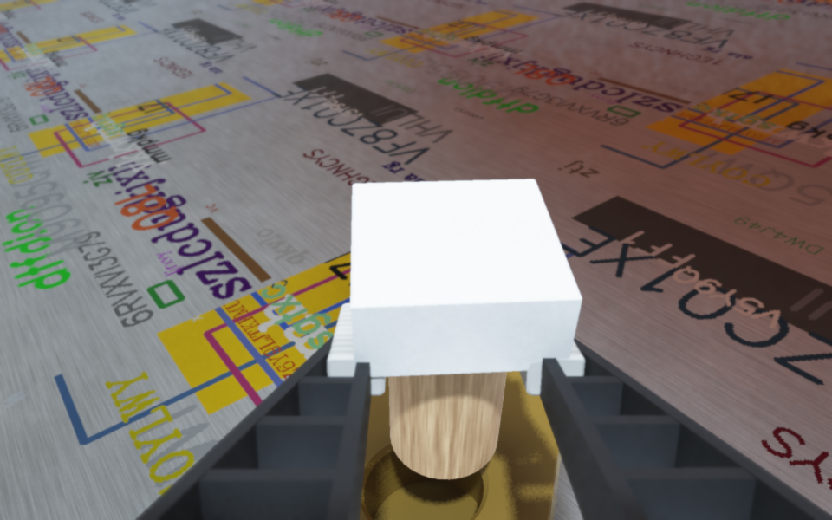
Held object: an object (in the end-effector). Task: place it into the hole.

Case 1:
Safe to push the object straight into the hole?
Not yet. Swing the object's rear end 5° left and 5° away from the camera, pivoting on its leading end. Shift the object 5.8 mm left and 1.6 mm towards the camera. Then slide it straight in.
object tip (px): [443, 432]
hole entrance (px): [423, 484]
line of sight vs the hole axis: 39°
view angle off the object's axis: 38°
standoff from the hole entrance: 14.7 mm
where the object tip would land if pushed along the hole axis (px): [447, 476]
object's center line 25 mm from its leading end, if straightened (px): [437, 347]
